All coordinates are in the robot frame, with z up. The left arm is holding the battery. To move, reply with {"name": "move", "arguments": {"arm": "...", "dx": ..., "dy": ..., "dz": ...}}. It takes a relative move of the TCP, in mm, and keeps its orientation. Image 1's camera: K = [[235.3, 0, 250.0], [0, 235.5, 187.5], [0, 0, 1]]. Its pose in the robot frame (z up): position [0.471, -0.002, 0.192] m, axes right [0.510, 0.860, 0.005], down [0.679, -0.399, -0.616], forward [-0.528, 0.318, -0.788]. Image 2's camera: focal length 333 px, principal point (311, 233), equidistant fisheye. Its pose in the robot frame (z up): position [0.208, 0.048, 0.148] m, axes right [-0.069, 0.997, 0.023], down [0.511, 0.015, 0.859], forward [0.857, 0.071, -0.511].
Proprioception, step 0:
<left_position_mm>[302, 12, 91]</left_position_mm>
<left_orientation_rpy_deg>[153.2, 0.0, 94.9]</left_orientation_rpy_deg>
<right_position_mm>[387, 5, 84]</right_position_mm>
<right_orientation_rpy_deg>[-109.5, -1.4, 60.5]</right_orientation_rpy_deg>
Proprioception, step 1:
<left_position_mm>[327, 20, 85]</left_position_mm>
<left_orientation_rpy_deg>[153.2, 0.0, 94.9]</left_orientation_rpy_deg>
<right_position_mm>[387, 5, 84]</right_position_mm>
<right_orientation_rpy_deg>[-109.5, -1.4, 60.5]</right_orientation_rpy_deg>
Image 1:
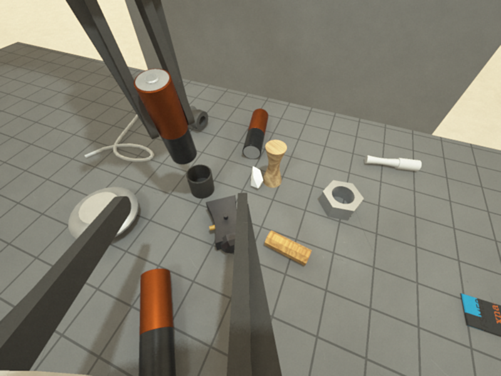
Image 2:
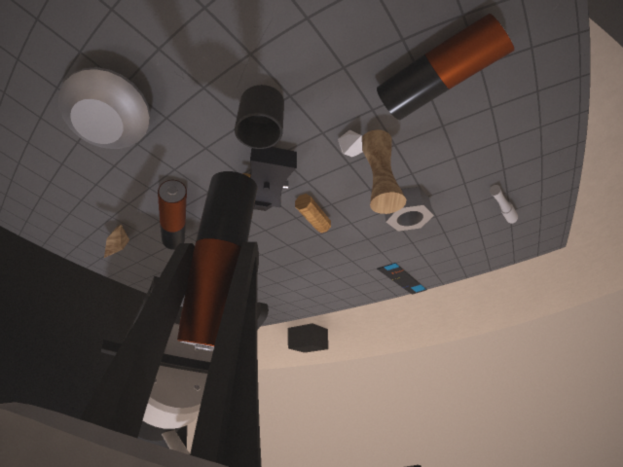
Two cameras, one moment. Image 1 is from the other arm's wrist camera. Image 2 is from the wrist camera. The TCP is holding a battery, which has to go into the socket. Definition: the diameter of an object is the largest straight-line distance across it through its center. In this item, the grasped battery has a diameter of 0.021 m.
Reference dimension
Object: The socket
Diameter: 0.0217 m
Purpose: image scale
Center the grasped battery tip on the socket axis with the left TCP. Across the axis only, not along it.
{"name": "move", "arguments": {"arm": "left", "dx": -3, "dy": 8, "dz": 0}}

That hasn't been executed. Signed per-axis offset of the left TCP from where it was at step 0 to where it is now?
[25, 8, -6]

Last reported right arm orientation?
[-109.5, -1.4, 60.5]
